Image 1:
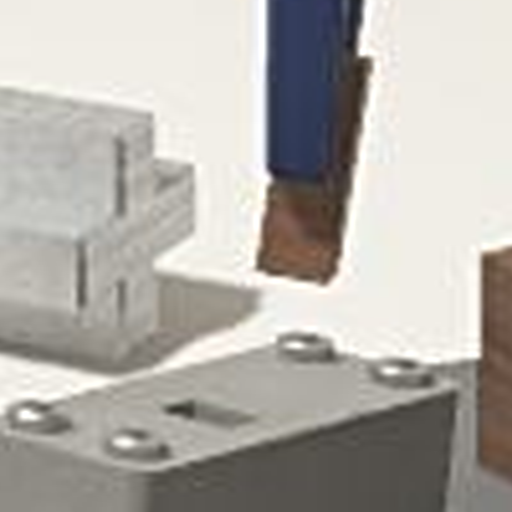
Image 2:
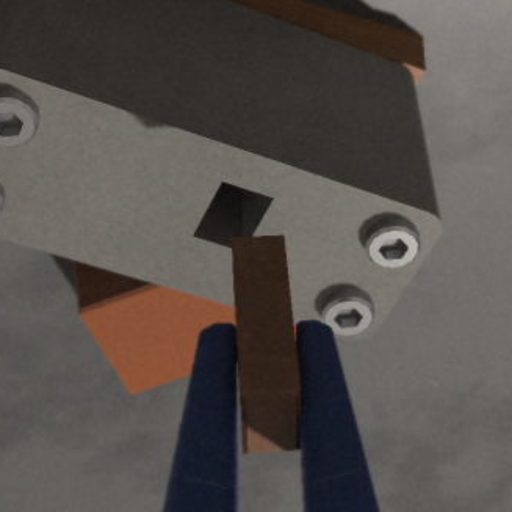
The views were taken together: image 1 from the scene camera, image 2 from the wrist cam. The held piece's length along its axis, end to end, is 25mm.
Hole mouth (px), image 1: (209, 414)
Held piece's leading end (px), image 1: (296, 274)
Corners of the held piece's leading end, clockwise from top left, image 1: (266, 262), (333, 275), (325, 286), (258, 273)
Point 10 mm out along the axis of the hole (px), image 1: (217, 326)
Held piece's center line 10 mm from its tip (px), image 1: (310, 186)
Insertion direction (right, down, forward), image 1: [-0.03, 0.97, 0.25]
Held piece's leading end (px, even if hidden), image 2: (258, 263)
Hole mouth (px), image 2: (232, 217)
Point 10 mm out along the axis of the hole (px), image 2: (233, 273)
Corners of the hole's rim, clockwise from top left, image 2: (222, 181), (274, 198), (243, 252), (192, 236)
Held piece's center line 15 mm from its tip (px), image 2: (266, 356)
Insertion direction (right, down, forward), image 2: [-0.08, -0.63, 0.77]
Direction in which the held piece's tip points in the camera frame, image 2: [-0.11, -0.58, 0.81]
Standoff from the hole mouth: 17.6 mm
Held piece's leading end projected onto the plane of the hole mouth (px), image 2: (254, 163)
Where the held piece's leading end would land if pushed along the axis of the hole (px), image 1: (280, 431)
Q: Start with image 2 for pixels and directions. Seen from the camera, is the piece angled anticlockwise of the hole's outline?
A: Yes
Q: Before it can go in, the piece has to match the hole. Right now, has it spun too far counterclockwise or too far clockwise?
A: counterclockwise
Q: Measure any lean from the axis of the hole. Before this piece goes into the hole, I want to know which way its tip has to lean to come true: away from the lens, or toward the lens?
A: Toward the lens
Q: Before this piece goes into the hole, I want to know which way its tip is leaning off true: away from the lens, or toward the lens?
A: Away from the lens
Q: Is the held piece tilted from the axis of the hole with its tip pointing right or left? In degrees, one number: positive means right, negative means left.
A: -2
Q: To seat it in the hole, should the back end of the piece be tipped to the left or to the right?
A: left
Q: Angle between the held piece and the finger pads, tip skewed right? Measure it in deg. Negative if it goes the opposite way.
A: -2
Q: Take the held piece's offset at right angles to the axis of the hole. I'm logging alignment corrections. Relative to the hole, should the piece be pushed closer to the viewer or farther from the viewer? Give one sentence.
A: It should be pushed farther from the viewer.
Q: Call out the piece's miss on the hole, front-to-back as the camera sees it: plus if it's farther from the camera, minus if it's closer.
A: -8.2 mm
